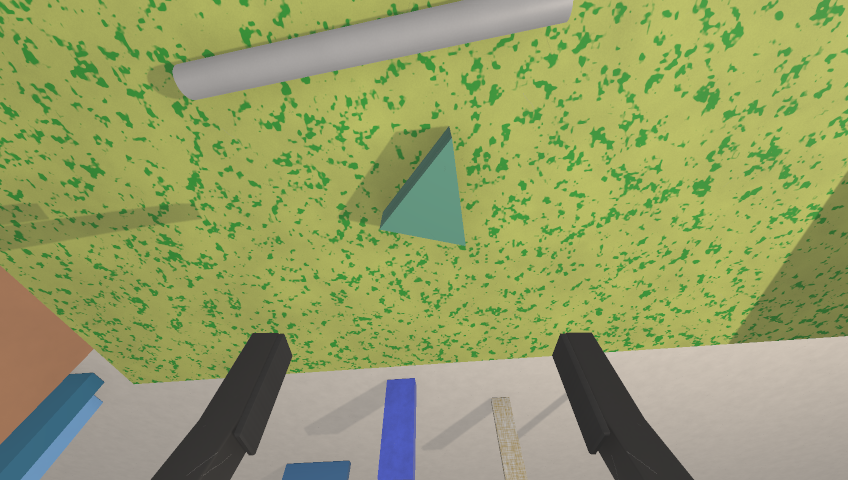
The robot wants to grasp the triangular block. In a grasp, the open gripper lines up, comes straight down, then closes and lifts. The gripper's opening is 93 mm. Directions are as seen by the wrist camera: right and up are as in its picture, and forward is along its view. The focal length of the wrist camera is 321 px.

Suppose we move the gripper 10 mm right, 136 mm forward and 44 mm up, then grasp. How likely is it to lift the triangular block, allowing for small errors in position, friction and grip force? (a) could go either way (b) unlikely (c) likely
a

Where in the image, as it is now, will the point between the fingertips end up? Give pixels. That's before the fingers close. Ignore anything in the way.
(435, 230)

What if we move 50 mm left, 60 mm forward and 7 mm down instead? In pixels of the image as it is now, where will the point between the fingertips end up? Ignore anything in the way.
(330, 320)

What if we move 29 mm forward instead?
(422, 322)

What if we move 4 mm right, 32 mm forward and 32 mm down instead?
(432, 393)

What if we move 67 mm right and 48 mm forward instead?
(558, 313)

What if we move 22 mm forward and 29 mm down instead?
(422, 395)

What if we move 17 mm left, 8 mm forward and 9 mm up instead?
(376, 314)

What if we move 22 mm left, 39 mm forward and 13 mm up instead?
(375, 290)

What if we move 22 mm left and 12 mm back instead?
(352, 357)
